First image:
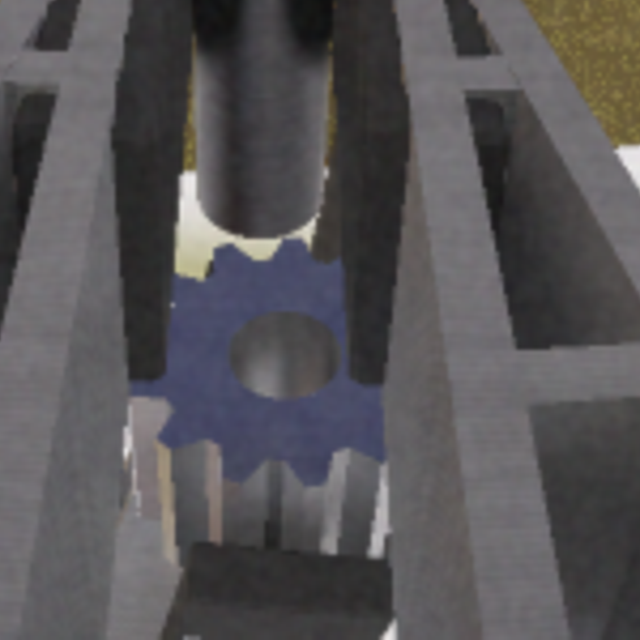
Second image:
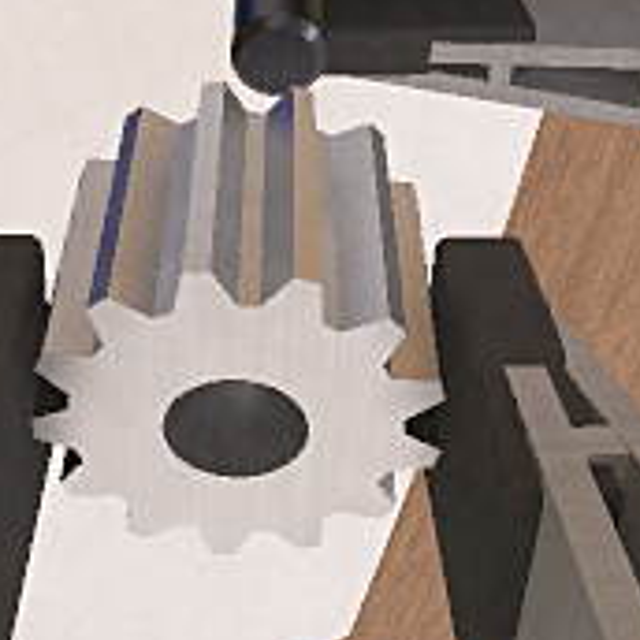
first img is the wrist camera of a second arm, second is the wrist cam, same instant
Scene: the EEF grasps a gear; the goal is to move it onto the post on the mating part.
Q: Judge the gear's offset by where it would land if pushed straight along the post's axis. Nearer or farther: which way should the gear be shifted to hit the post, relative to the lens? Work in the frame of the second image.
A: Nearer
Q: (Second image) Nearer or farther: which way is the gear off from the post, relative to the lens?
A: Farther
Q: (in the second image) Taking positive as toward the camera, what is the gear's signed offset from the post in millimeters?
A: -2.6 mm
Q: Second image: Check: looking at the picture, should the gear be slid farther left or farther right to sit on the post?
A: Farther right
